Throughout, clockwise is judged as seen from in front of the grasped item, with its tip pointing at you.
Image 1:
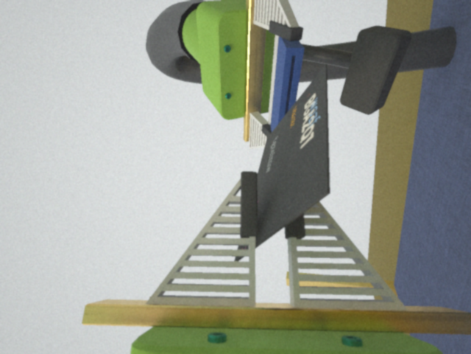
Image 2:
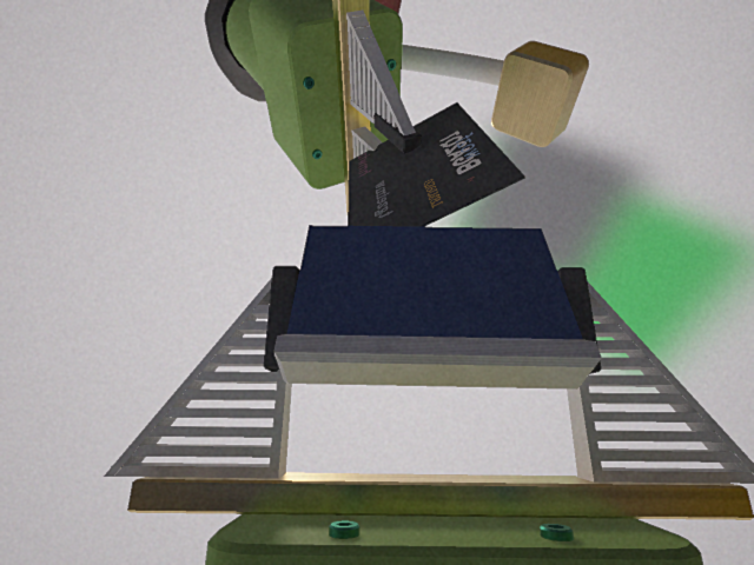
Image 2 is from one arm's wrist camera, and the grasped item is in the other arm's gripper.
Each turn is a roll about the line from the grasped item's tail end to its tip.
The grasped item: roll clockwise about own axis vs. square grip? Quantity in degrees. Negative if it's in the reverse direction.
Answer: -27
